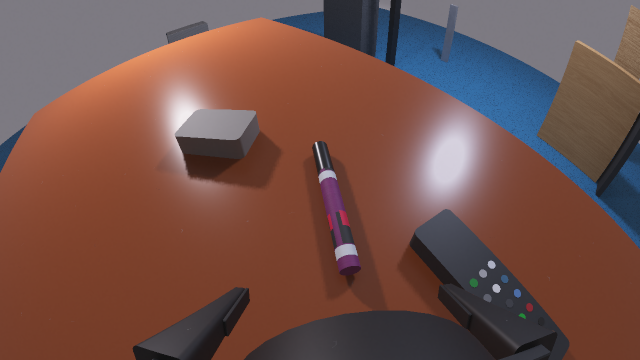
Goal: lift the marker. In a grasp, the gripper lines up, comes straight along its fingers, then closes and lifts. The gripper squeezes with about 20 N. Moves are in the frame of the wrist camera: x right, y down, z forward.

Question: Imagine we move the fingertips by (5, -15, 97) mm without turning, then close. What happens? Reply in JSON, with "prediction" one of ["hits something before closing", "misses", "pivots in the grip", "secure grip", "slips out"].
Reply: {"prediction": "secure grip"}
